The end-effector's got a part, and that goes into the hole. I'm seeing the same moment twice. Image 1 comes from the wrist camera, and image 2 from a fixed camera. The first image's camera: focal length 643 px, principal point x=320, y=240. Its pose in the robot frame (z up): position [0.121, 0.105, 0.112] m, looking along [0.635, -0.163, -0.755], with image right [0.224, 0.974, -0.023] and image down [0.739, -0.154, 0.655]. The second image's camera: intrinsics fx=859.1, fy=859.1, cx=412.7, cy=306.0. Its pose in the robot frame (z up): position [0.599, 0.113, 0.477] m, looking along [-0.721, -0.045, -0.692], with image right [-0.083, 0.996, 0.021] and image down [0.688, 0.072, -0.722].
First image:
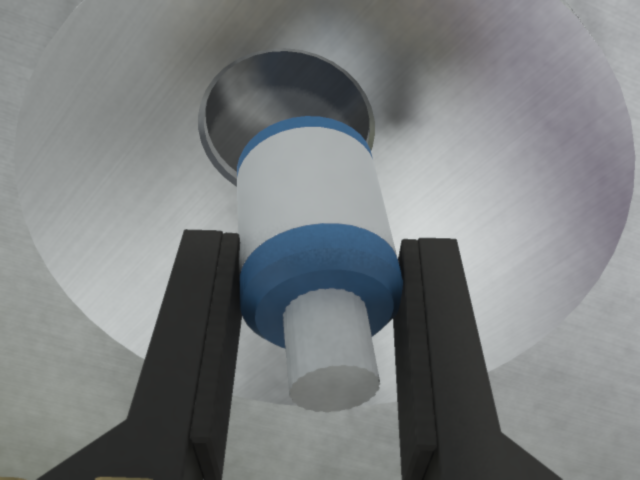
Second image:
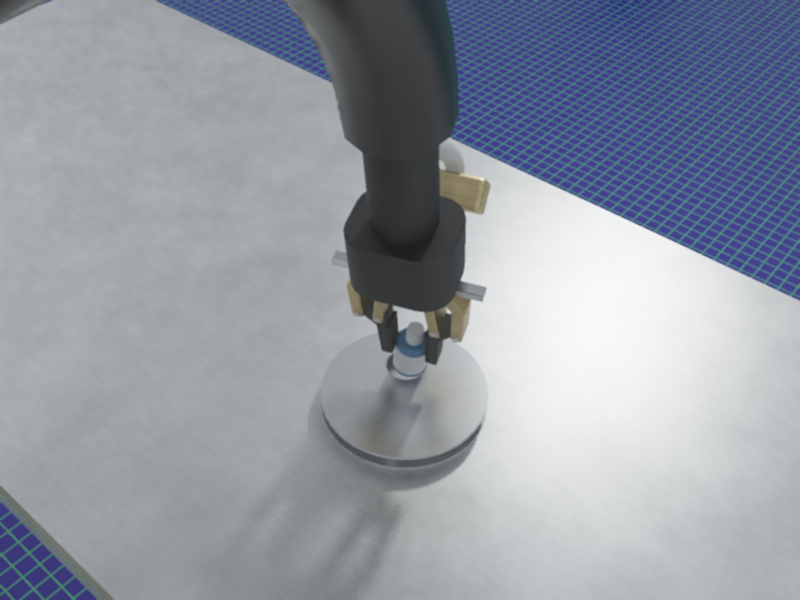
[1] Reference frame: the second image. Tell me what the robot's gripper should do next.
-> Tilt the part's tail end 5.1° to the left and 8.2° further from the camera, pivoting on its leading end. Move the part 4.9 mm further from the camera. Then push it straight in.
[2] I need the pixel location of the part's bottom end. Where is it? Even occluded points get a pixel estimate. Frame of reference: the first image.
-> x=304, y=164
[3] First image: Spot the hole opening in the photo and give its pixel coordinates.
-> x=286, y=132
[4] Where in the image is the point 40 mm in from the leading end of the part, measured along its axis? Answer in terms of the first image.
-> x=330, y=359
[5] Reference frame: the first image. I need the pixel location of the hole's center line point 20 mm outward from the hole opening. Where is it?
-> x=278, y=201
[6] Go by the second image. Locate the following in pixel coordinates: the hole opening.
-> x=406, y=363
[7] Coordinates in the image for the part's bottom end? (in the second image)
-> x=409, y=364
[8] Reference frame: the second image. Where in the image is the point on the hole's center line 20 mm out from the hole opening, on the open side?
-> x=406, y=344
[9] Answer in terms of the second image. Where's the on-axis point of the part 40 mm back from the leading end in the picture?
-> x=415, y=332
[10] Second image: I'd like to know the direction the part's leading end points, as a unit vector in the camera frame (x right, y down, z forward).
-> [-0.11, 0.61, 0.78]
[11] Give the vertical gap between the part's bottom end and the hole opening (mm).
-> 3.9 mm
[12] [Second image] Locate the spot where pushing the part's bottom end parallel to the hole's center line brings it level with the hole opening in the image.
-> x=409, y=368
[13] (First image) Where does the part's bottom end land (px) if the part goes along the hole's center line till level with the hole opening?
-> x=305, y=152
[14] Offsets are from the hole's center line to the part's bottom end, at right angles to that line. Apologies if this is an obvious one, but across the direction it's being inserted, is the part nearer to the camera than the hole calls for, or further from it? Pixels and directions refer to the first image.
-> further
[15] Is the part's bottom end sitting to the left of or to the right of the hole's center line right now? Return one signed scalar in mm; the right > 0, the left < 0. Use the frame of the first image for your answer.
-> 3.7
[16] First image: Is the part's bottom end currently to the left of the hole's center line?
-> No
